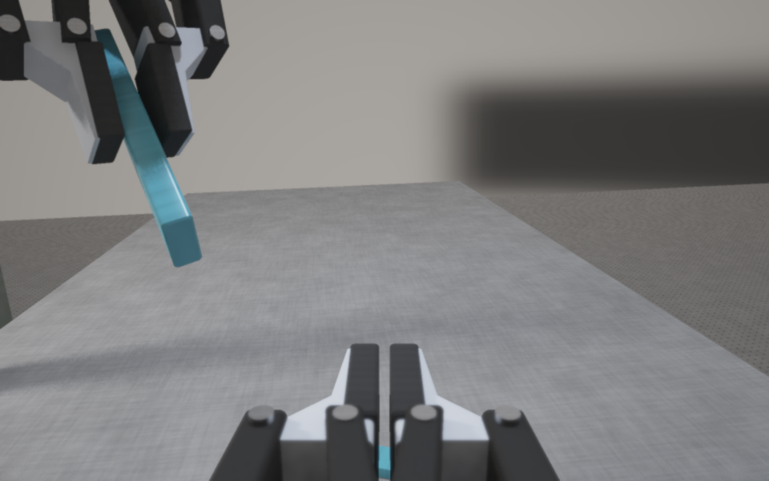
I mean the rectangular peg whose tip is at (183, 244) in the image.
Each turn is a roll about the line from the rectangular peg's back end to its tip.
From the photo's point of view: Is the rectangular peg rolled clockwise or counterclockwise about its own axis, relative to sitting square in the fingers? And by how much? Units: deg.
15° counterclockwise
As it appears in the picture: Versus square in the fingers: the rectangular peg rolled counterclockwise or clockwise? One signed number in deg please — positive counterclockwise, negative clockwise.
15
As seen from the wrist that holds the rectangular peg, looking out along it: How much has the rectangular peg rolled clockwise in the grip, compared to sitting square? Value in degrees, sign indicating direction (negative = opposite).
15
